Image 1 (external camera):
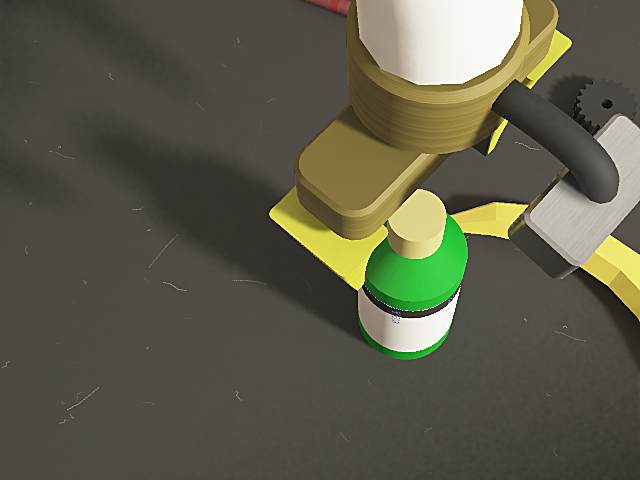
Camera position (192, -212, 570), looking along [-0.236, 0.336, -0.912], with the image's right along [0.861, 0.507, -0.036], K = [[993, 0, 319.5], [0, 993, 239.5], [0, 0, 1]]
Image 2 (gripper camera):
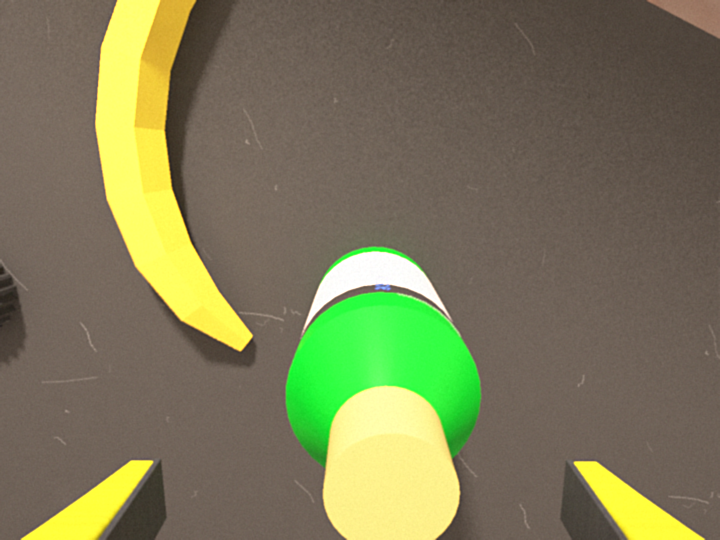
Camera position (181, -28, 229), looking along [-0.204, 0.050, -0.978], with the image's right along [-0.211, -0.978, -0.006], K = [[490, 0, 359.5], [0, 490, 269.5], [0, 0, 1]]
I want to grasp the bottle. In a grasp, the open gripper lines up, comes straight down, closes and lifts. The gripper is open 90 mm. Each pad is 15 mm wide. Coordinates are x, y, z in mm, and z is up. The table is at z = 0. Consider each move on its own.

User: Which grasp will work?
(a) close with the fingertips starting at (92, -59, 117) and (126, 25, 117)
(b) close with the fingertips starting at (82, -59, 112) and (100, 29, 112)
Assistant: (a)

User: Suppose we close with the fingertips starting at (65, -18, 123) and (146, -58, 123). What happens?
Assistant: It slips out as the fingers close.

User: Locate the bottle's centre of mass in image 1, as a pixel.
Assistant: (409, 278)

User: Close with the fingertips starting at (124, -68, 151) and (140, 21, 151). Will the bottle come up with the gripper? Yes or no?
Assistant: No

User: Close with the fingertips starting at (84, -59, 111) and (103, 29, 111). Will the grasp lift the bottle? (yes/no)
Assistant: no

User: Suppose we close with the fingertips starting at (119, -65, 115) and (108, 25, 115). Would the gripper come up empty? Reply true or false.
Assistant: false
